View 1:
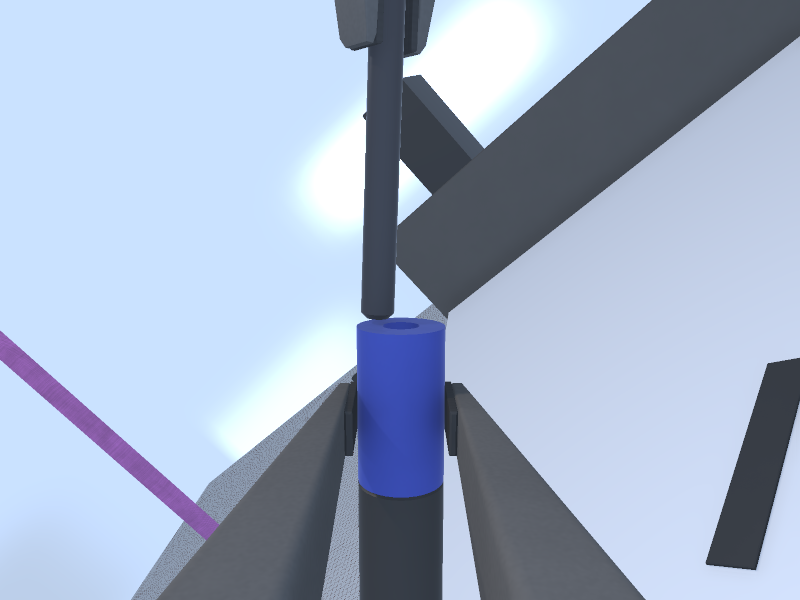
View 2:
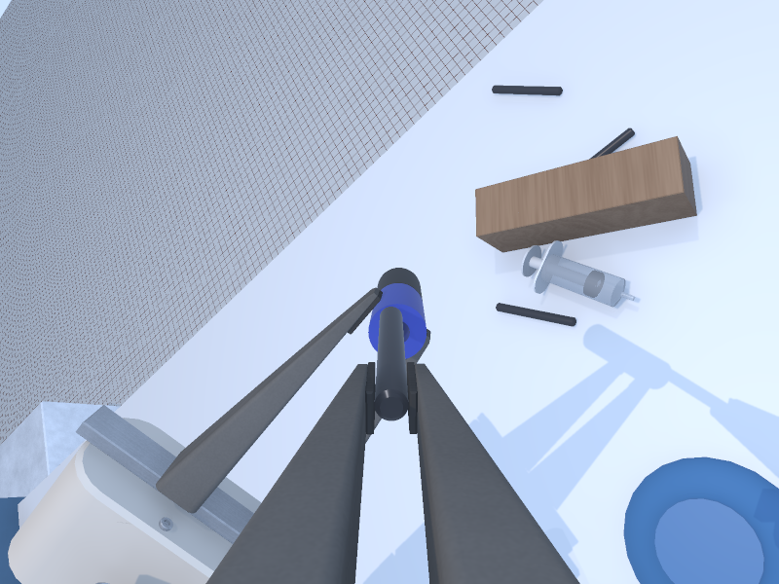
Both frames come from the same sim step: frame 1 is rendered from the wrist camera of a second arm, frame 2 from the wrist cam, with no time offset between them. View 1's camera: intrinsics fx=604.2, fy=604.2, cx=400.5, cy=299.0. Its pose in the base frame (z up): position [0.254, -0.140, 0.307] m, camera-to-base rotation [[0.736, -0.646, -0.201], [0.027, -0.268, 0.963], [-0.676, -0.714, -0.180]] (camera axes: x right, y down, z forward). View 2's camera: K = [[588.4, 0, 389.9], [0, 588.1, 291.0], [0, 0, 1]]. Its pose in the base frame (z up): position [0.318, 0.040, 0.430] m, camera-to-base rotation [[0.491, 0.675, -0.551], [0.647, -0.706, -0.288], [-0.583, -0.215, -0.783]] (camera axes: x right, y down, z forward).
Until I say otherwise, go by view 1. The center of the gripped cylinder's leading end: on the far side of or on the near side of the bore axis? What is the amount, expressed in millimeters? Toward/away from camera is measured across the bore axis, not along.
3.0 mm to the far side
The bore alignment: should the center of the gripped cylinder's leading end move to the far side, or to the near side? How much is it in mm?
3.0 mm to the near side
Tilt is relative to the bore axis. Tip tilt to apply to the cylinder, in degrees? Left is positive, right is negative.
-2.1°
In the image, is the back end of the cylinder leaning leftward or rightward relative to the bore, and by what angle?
Rightward, 2.1°
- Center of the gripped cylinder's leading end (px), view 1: [377, 317]
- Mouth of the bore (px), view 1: [400, 325]
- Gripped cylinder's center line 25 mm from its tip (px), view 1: [381, 197]
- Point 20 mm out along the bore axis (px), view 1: [400, 228]
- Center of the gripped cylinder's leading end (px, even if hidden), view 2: [391, 316]
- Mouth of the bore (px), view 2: [397, 332]
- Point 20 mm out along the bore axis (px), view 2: [396, 351]
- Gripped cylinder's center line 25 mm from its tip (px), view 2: [391, 342]
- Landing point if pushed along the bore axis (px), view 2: [391, 315]
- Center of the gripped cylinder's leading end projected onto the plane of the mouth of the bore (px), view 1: [377, 322]
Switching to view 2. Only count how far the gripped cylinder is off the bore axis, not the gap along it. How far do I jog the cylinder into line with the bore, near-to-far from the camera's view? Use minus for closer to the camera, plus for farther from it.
+5.3 mm
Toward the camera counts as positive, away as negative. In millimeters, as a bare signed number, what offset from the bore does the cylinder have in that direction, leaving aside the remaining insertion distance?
5.3
